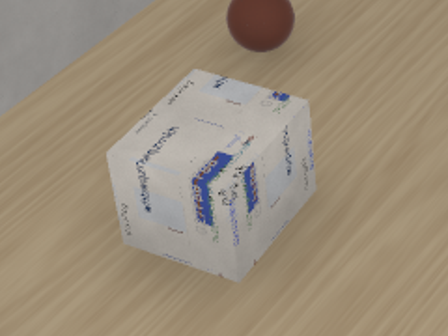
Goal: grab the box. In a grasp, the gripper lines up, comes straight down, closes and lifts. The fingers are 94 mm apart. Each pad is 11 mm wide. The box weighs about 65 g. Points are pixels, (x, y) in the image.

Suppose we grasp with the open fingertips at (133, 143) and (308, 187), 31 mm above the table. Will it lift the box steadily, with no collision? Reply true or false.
true
